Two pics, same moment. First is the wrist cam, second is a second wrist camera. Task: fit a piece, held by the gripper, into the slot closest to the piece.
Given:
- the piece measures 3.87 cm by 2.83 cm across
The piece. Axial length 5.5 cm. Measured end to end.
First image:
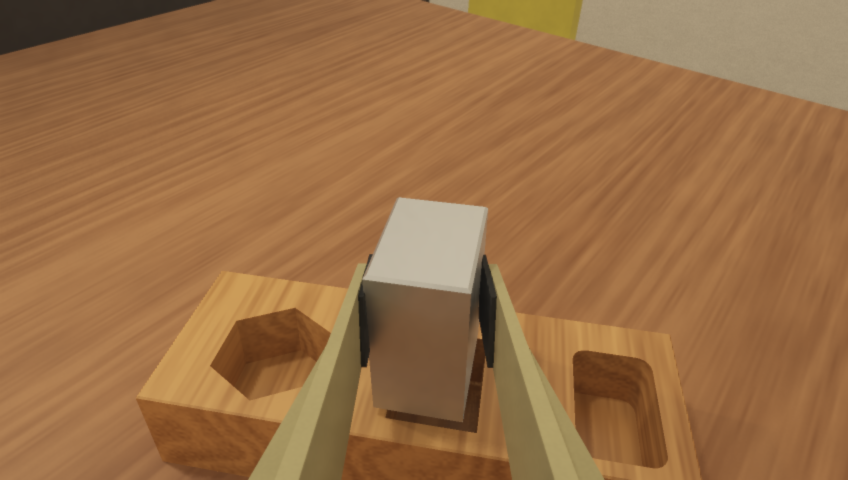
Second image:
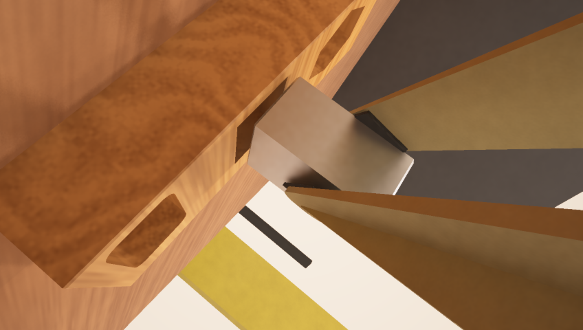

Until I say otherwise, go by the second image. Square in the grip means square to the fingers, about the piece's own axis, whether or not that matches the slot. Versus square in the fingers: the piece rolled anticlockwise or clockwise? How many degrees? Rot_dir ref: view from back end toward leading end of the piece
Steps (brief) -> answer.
Across its leading end, its midline runs from [250, 144] to [287, 102]
Square in the fingers, that would run from [250, 146] to [288, 99]
So it's rolled about 11° clockwise
Final answer: 11° clockwise
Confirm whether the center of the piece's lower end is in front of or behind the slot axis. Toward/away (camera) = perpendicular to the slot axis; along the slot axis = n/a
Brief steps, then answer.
The second image: leading end at [269, 122], slot at [258, 124]
The first image: leading end at [429, 368], slot at [439, 376]
Let g be the gap along the axis, d the offset away from the second image's camera, and s the offset downward in the second image
s ≈ -3.4 mm
In the second image it looks 3.1 mm out along the axis: 0.98 g + 0.22 d = 3.1
In the first image it looks 2.1 mm out along the axis: 0.63 g + 0.73 d + 0.25 s = 2.1
Solving: g = 2.8 mm, d = 1.6 mm
Final answer: behind
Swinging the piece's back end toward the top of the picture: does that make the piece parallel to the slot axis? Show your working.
Leading end at [269, 122]
30 mm back along its center line: [326, 165]
If it were straight, that would be at [325, 167]
The difference has a component of 2.4 px toward the top of the picture
At about 2.41 px/mm, that's 2.4 / 2.41 = 1.0 mm
Its back end leans asin(1.0 / 30) = 2° that way, so its leading end points toward the bottom of the picture
Final answer: no
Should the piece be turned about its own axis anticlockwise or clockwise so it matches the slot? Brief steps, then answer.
Across its leading end, its midline runs from [250, 144] to [287, 102]
Matched to the slot, that would run from [250, 144] to [287, 101]
So it's rolled about 2° clockwise
Final answer: anticlockwise
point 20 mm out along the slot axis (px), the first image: [443, 335]
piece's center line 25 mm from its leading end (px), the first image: [429, 315]
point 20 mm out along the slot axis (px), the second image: [296, 154]
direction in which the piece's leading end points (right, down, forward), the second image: [-0.80, -0.60, 0.07]
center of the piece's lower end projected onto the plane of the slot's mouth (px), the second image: [264, 118]
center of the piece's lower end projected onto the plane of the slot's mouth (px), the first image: [428, 374]
